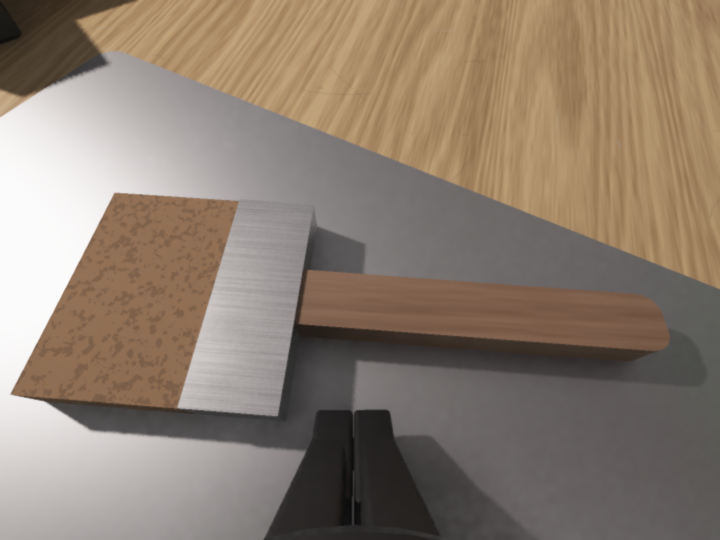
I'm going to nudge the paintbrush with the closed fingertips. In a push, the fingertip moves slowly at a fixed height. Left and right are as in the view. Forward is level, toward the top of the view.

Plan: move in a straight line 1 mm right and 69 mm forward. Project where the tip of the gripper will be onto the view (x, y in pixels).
[359, 217]

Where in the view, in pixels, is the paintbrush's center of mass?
[284, 301]

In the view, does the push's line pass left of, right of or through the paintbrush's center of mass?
Right of it

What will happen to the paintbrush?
It slides, and turns counterclockwise by about 35° (seen from above).

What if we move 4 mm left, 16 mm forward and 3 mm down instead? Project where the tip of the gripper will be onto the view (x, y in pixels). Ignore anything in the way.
[341, 368]

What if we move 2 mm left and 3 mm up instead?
[347, 422]
